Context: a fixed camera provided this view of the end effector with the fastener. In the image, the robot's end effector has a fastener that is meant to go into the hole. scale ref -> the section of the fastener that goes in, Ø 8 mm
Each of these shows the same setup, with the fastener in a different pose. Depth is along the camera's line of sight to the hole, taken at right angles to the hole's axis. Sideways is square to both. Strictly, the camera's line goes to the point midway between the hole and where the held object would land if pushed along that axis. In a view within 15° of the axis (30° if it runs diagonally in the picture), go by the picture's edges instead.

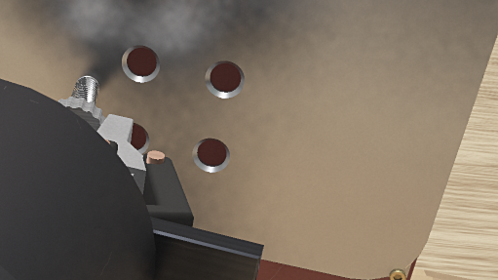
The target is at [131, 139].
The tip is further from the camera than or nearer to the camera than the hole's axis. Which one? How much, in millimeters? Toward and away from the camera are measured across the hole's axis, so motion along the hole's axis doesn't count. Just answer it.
nearer, 8.8 mm

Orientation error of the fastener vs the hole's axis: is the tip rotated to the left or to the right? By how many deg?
left, 7°

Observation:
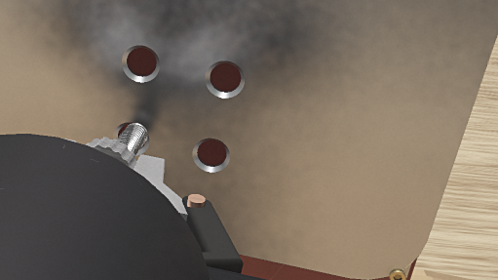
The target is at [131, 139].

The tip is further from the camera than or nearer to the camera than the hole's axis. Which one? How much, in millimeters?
nearer, 4.3 mm

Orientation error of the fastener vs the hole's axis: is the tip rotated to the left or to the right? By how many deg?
right, 6°

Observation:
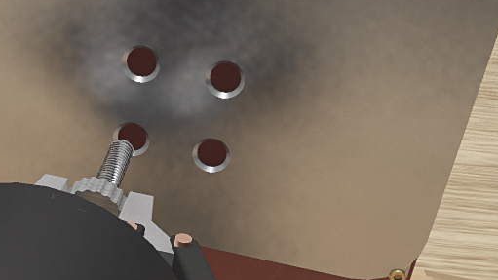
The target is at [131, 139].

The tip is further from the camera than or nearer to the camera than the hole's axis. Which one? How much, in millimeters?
further, 2.6 mm

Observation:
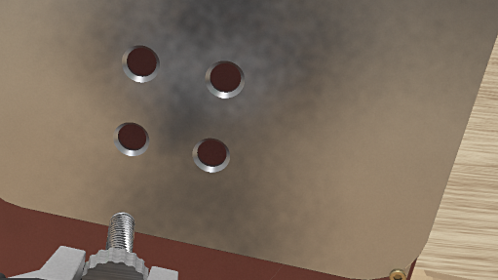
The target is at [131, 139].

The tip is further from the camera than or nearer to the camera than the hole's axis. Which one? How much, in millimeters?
further, 10.5 mm

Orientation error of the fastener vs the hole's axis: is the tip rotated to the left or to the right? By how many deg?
left, 9°

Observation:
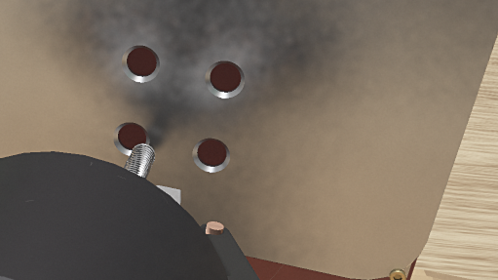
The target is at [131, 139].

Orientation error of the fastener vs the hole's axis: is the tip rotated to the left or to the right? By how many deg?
0°

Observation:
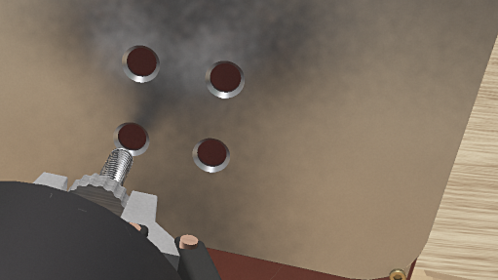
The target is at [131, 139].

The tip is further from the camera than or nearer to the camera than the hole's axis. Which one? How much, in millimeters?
further, 0.1 mm

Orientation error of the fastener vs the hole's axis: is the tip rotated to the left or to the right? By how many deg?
0°

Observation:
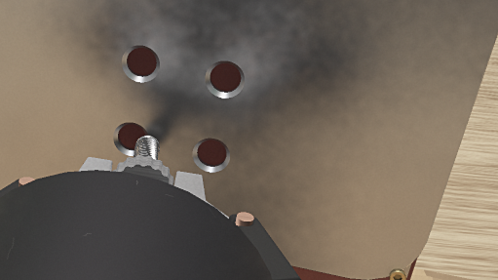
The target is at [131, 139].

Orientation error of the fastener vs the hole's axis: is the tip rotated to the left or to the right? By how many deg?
left, 6°

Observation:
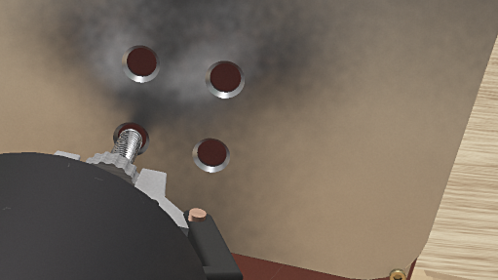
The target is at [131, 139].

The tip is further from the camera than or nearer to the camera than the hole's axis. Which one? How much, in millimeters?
0.0 mm

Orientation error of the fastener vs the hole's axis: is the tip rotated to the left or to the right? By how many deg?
0°
